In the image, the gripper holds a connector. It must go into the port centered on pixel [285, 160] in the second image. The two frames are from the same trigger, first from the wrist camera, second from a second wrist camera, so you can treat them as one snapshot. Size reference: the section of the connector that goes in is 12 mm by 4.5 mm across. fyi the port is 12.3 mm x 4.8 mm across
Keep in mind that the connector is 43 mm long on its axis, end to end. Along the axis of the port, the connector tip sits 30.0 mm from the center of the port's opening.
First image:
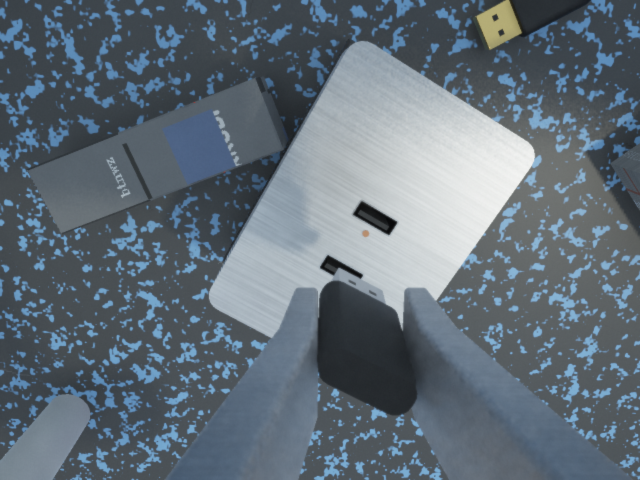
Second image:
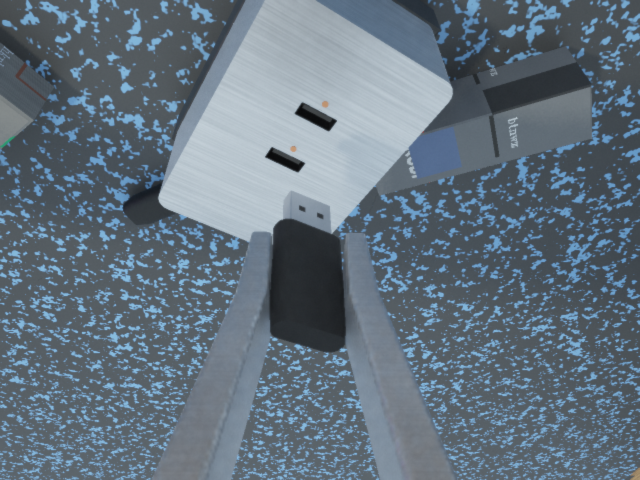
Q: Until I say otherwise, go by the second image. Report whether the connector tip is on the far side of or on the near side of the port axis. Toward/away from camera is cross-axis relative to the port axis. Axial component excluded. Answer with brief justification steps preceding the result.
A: The second image: tip at (306,203), port at (285,160)
The first image: tip at (356,286), port at (375,218)
Let g be the gap along the axis, d the offset away from the second image's camera, and s the offset to the right in the second image
s ≈ 6.6 mm
In the second image it looks 11.0 mm out along the axis: 0.61 g + 0.79 d - 0.02 s = 11.0
In the first image it looks 13.8 mm out along the axis: 0.27 g - 0.89 d - 0.36 s = 13.8
Solving: g = 30.0 mm, d = -9.1 mm
Answer: near side

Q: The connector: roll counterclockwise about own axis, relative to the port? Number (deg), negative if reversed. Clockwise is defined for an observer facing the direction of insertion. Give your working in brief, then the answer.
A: Across its tip, its midline runs from (286,195) to (326,210)
Matched to the port, that would run from (287,194) to (325,211)
So it's rolled about 2° counterclockwise
Answer: 2

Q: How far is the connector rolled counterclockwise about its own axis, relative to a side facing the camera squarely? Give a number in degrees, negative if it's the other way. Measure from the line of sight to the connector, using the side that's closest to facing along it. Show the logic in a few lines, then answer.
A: Across its tip, its midline runs from (286,195) to (326,210)
Square to the camera, that would run from (284,203) to (329,202)
So it's rolled about 29° clockwise
Answer: -29

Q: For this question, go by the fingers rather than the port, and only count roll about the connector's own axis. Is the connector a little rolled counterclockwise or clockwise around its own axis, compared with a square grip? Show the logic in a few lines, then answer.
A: Across its tip, its midline runs from (286,195) to (326,210)
Square in the fingers, that would run from (284,203) to (329,203)
So it's rolled about 29° clockwise
Answer: clockwise

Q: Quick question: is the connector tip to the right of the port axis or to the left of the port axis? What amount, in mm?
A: right, 6.6 mm

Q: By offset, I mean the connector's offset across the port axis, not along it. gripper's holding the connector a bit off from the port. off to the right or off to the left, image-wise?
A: to the right

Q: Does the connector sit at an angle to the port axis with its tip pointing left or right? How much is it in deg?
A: left, 1°

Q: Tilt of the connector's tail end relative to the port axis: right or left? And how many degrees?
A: right, 1°
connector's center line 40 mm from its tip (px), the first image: (366,374)
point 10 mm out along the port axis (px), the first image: (378,228)
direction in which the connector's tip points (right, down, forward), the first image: [0.02, -0.29, 0.96]
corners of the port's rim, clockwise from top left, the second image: (271,146), (305,162), (298,173), (264,157)
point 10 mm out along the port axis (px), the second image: (284,180)
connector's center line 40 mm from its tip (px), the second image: (308,327)
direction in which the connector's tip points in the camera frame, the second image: [-0.02, -0.72, 0.69]
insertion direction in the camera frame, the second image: [-0.01, -0.71, 0.70]
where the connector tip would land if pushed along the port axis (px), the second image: (307,137)
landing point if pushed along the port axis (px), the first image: (350,247)

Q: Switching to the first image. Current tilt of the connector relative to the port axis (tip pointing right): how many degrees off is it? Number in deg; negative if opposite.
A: 1
